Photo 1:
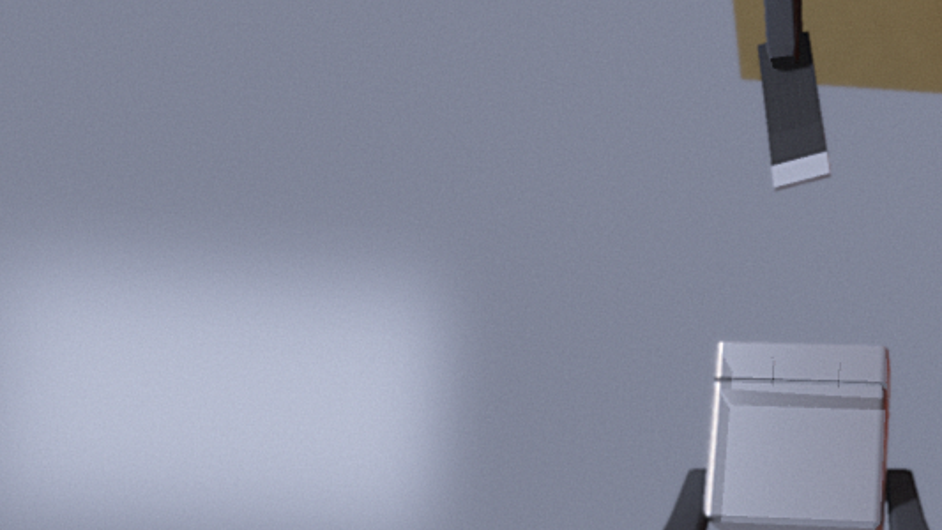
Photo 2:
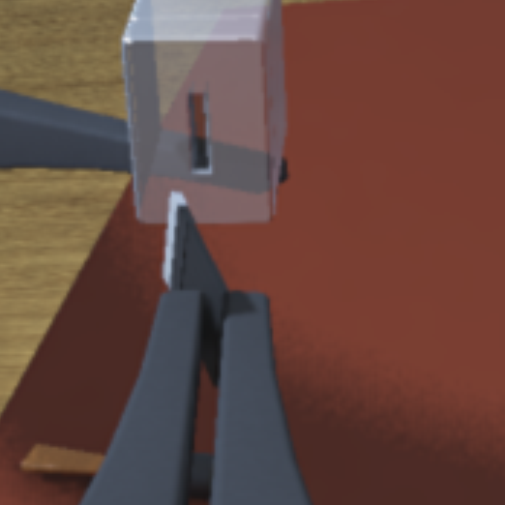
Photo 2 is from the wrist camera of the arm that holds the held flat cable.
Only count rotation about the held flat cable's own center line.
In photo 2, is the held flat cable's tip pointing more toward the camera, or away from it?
away
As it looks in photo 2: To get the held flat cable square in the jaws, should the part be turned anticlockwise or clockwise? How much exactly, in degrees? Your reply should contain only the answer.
5 degrees anticlockwise
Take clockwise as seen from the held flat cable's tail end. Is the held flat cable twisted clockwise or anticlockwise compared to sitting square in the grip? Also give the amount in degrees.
5 degrees clockwise
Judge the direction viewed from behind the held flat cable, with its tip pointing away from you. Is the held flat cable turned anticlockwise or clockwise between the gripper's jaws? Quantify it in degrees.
5 degrees clockwise
